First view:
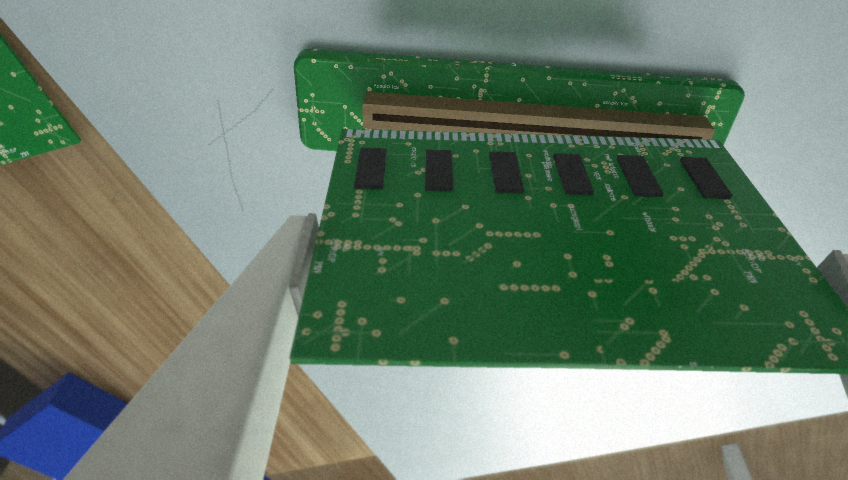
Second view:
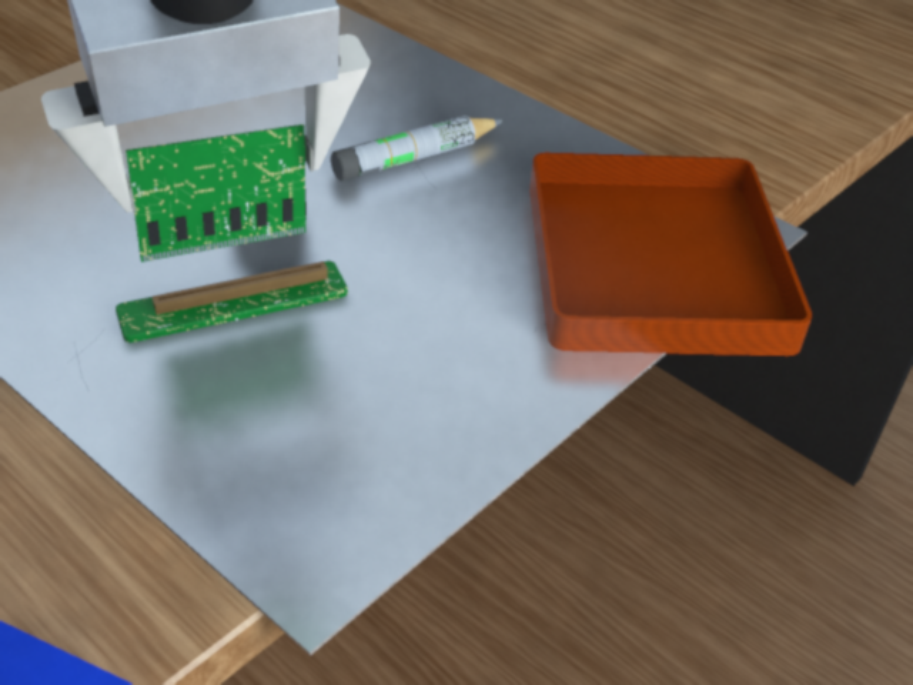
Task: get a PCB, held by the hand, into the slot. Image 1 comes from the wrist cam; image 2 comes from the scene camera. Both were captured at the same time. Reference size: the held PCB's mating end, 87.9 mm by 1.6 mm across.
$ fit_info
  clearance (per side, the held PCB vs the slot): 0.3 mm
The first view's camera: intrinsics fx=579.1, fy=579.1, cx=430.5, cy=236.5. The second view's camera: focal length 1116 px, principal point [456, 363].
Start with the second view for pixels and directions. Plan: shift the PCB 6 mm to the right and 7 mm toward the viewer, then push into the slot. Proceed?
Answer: No. Swing the PCB's rear end 2° to the left, pivoting on its leading end. Then make that move, and slide it straight in.
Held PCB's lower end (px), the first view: [531, 136]
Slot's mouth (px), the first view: [537, 128]
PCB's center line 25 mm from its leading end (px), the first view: [548, 200]
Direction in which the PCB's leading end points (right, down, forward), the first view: [-0.01, -0.64, 0.77]
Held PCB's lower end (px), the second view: [225, 246]
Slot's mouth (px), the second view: [241, 282]
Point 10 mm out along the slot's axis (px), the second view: [239, 267]
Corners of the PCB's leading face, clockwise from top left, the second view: [144, 260], [301, 231], [302, 233], [145, 261]
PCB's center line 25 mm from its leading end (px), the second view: [222, 207]
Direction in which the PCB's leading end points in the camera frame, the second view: [-0.08, 0.73, 0.67]
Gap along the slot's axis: 19 mm
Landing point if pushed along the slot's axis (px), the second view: [228, 275]
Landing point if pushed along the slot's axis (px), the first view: [523, 99]
